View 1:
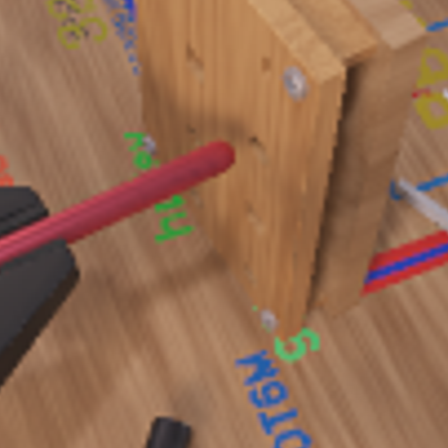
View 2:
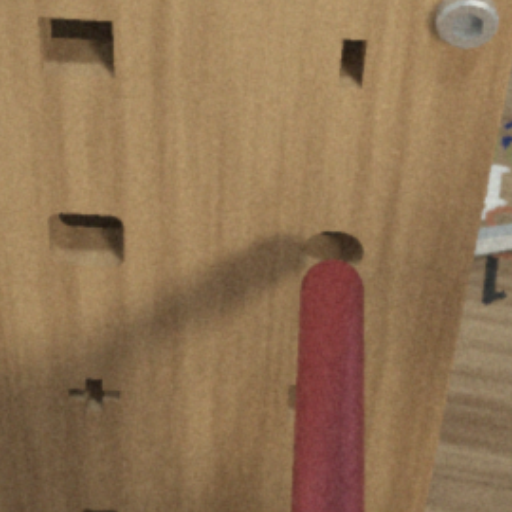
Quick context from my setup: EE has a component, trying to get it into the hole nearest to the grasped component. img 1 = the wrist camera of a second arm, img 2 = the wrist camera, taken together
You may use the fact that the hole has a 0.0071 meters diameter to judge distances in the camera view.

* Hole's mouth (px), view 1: (259, 150)
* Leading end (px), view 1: (233, 150)
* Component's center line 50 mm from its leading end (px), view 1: (13, 251)
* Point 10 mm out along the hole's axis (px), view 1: (219, 170)
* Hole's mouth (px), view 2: (332, 252)
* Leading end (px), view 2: (332, 267)
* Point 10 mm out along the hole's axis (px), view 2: (332, 321)
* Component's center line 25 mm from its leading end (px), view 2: (328, 467)
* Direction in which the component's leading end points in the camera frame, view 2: [0.00, -0.61, 0.79]
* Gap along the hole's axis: 6.5 mm
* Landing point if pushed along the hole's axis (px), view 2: (332, 224)
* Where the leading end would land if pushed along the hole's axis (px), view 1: (259, 137)
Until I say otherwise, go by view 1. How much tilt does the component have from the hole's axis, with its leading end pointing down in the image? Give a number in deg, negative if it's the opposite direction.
0
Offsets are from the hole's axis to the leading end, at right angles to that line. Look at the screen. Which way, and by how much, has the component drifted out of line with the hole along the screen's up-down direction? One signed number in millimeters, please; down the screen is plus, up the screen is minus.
-2.6 mm
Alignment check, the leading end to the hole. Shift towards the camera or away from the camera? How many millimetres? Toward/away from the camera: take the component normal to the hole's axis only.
Away, 3.8 mm
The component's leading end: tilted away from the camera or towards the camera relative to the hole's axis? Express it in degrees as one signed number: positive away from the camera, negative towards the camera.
0
